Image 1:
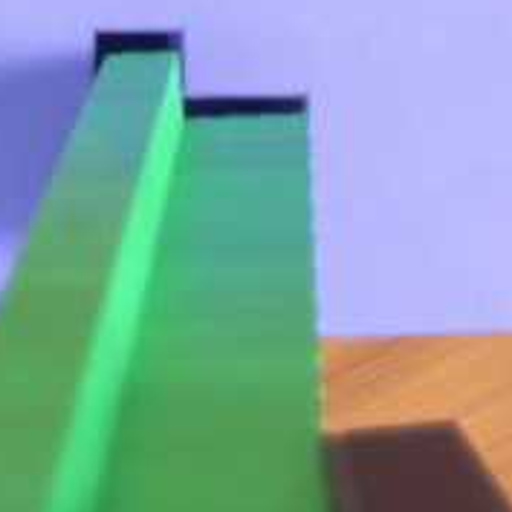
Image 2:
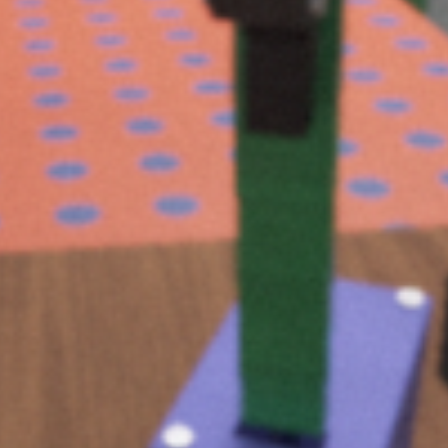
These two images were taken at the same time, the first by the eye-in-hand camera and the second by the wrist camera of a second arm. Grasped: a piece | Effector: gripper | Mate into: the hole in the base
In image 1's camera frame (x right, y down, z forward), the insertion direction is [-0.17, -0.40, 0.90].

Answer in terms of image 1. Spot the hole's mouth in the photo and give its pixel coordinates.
(201, 134)

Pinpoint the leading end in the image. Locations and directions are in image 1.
(214, 143)

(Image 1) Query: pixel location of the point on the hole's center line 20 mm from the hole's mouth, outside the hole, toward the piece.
(216, 195)

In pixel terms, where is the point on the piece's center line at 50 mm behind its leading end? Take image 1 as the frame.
(185, 330)

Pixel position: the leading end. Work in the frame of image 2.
(289, 403)

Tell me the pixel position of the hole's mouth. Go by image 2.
(287, 417)

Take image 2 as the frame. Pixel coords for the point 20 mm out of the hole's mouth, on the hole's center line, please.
(292, 346)

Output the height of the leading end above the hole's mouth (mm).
3 mm

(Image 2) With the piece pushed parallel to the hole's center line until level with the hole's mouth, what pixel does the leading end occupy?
(289, 414)

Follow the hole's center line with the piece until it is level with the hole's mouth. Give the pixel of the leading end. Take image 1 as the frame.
(211, 134)

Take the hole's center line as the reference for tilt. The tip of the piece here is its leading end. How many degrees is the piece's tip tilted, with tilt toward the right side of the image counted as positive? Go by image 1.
6°

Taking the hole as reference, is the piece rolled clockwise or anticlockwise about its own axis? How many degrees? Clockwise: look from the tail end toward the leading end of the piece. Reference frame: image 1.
anticlockwise, 4 deg

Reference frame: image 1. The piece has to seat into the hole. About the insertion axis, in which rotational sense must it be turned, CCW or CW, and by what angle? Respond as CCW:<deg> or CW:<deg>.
CW:4

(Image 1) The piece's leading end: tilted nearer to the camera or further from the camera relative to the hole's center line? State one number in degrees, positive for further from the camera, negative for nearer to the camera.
2

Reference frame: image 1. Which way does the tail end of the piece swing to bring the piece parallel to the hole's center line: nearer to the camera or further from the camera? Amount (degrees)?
further, 2 deg
